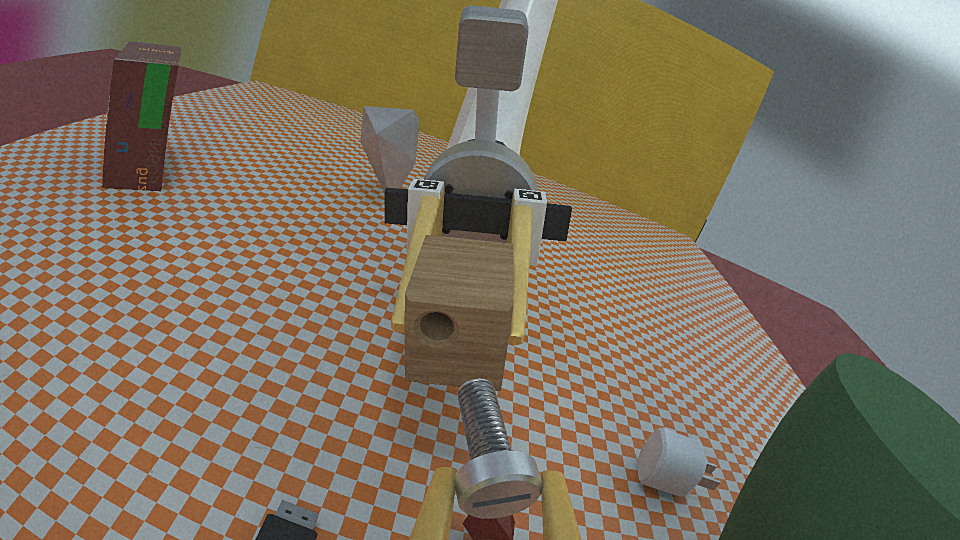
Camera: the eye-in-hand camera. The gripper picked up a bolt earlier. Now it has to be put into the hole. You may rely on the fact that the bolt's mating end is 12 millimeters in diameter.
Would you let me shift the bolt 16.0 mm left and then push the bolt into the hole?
No. Swing the bolt's back end 15° left and 5° toward the camera, pivoting on its tip. Then make that move, and slide it straight in.
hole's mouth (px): (436, 329)
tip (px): (475, 390)
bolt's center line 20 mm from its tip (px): (487, 442)
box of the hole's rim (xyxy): [419, 315, 453, 343]
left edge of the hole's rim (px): (419, 326)
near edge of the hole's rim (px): (438, 315)
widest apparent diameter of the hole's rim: 35 px
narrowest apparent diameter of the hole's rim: 28 px
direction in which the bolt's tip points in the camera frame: [-0.18, -0.57, 0.80]
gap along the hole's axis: 28.0 mm
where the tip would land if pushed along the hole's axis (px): (480, 337)
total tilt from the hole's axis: 15°
